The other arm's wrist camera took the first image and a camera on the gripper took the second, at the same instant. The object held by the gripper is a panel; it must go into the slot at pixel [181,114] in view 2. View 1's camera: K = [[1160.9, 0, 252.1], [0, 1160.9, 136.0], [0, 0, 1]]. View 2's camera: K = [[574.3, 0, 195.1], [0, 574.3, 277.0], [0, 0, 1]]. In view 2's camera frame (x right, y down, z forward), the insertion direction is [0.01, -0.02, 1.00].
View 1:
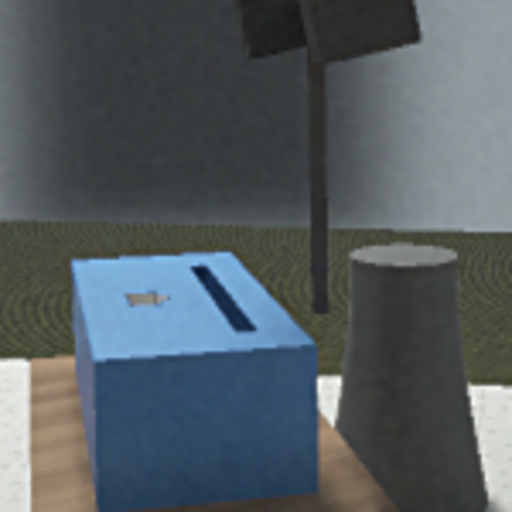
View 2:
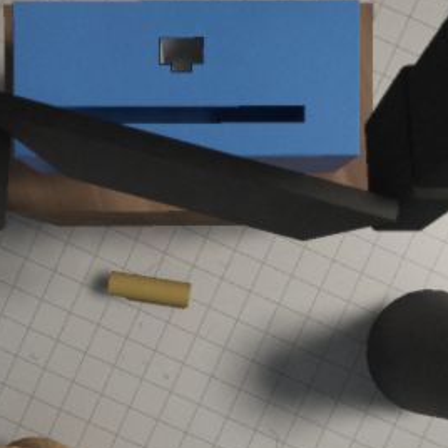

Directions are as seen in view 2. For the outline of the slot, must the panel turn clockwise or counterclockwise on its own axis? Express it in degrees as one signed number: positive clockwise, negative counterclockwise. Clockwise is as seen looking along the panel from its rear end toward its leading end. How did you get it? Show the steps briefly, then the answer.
Across its leading end, its midline runs from x=69, y=172 to x=304, y=235
Matched to the slot, that would run from x=65, y=203 to x=308, y=204
So it's rolled about 15° clockwise
Answer: -15
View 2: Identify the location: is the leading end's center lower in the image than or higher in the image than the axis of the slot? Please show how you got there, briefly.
Leading end at x=187, y=203, slot at x=181, y=114
Gap along the axis ≈ 1.0 mm
Pushed straight in, it lands at x=187, y=204
Its miss has a component of 89.7 px toward the bottom of the picture
Scale that way ≈ 3.57 px/mm
Offset = 89.7 / 3.57 = 25.1 mm
Answer: Lower
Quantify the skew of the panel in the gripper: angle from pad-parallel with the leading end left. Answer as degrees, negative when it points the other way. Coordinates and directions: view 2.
1
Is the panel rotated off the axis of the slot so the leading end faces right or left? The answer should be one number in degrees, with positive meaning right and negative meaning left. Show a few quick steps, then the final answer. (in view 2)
Leading end at x=187, y=203
50 mm back along its center line: x=187, y=175
If it were straight, that would be at x=181, y=175
The difference has a component of 6.3 px right
At about 5.18 px/mm, that's 6.3 / 5.18 = 1.2 mm
Its rear end leans asin(1.2 / 50) = 1° that way, so its leading end points left
Answer: -1
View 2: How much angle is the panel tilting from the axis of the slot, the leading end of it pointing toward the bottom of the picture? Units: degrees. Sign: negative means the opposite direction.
0
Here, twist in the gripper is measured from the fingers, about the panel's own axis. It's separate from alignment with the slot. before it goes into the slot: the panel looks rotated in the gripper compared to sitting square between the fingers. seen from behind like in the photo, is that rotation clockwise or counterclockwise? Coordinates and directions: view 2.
clockwise
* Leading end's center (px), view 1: x=321, y=282
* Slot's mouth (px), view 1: x=219, y=294
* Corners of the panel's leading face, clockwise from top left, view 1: x=316, y=258, x=329, y=257, x=328, y=314, x=312, y=314
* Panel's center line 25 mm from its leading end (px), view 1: x=320, y=178
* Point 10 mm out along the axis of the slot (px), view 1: x=218, y=252
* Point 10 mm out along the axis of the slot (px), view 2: x=180, y=104
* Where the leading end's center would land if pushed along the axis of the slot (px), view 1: x=321, y=286
